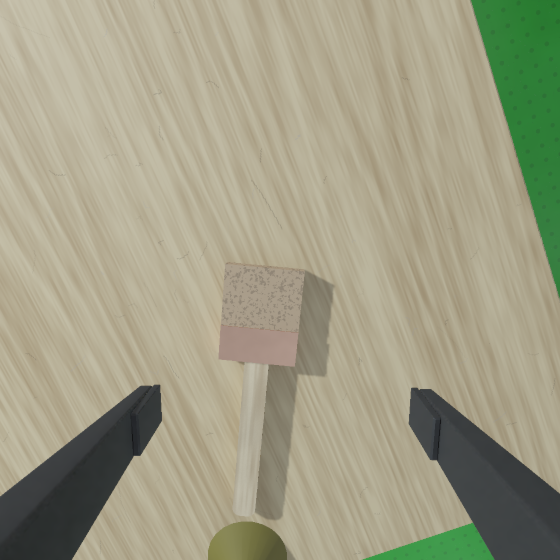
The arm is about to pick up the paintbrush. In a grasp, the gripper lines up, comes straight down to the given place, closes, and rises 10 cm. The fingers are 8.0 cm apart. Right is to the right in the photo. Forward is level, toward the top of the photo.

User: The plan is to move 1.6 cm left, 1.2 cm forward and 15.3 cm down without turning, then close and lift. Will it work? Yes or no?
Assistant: Yes

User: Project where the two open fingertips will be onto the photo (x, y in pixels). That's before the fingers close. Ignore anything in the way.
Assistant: (208, 283) and (318, 284)

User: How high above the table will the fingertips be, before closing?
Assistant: 0.6 cm

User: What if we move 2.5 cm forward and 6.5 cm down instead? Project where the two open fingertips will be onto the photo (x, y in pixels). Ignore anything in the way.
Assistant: (203, 288) and (367, 289)

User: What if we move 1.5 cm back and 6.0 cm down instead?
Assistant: (203, 371) and (367, 373)

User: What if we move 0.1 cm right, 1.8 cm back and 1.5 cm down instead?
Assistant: (180, 427) and (396, 430)
